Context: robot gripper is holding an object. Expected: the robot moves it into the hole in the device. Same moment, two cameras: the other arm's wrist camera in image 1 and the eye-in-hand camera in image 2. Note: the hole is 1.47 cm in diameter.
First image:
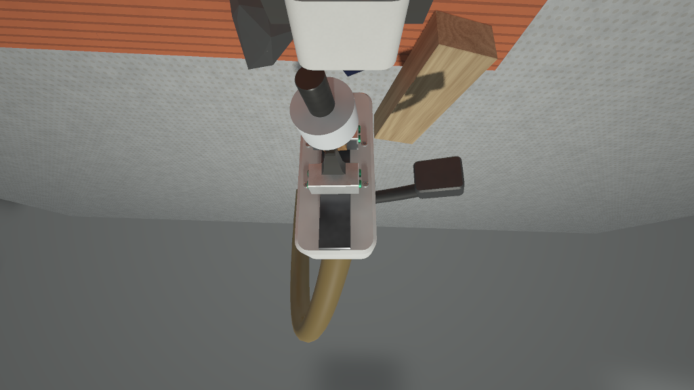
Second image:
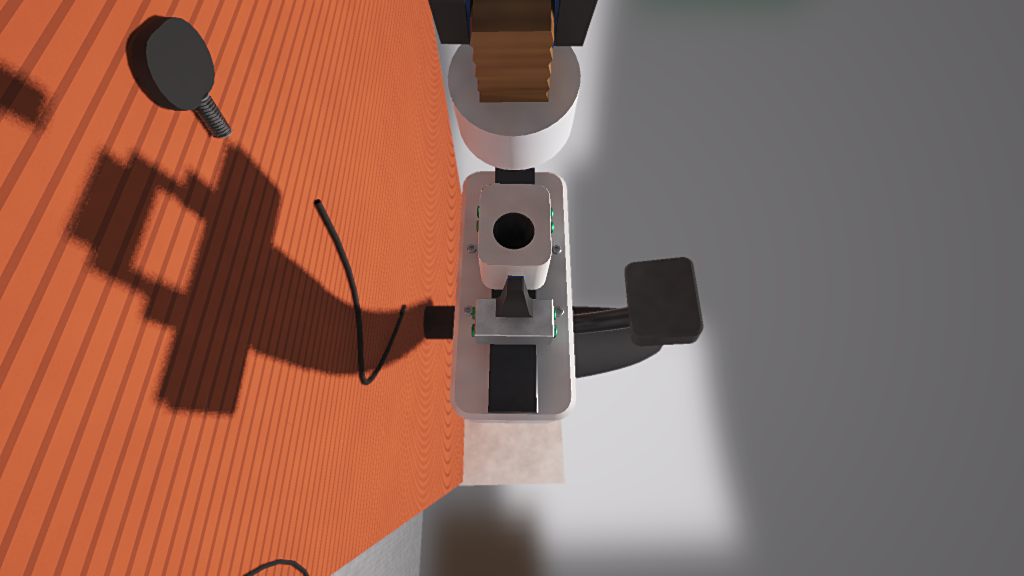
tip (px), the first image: (309, 76)
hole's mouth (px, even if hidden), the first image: (355, 39)
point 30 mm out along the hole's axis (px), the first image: (353, 93)
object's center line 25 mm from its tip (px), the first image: (323, 109)
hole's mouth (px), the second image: (513, 230)
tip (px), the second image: (516, 155)
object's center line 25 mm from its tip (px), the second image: (514, 109)
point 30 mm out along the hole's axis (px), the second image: (515, 182)
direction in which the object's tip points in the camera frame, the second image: [0.03, 0.20, 0.98]
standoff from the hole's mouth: 18 mm
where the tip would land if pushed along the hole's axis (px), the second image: (515, 186)
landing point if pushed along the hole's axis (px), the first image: (302, 40)

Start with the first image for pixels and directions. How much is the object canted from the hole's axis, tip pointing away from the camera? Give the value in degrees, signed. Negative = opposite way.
-1

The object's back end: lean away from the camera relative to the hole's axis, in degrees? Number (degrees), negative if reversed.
1

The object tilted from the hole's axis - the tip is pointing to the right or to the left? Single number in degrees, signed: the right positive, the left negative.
-9

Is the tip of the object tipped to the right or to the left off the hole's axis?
left

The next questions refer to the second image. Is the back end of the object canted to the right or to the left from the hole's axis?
left

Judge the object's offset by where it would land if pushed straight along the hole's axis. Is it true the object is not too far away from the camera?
No
